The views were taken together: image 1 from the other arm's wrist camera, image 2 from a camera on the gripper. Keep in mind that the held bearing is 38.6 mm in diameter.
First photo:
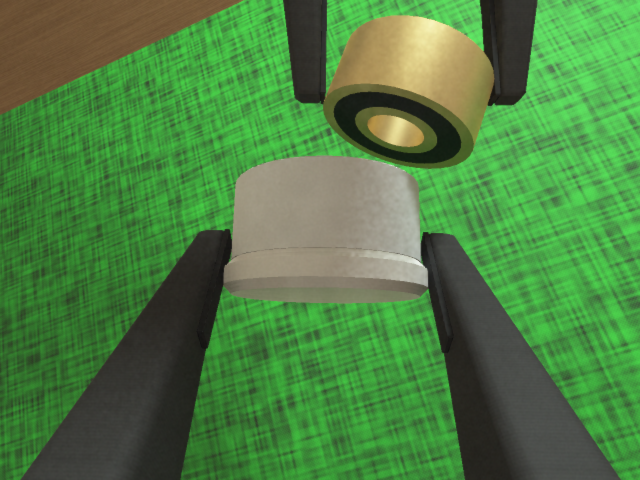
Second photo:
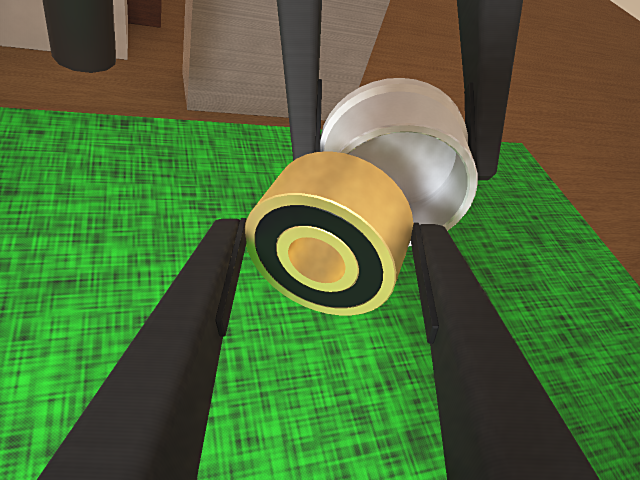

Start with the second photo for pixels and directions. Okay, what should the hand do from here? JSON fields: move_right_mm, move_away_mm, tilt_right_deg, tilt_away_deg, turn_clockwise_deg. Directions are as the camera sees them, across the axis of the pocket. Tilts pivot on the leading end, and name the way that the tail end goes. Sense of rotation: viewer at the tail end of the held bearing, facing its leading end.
{"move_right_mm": 16.3, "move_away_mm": 5.4, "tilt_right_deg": 19, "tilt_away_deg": 3, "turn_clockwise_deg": 0}
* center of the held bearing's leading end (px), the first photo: [395, 131]
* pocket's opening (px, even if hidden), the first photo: [326, 189]
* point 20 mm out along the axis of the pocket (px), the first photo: [327, 116]
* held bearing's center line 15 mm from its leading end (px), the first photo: [413, 80]
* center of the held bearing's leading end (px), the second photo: [340, 215]
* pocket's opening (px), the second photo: [398, 193]
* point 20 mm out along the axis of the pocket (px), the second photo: [405, 240]
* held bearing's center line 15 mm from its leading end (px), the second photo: [320, 252]
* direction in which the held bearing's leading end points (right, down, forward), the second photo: [0.36, -0.64, 0.68]
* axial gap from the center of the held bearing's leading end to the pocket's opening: 14.5 mm
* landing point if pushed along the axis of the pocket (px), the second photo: [340, 183]
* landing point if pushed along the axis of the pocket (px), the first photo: [396, 186]
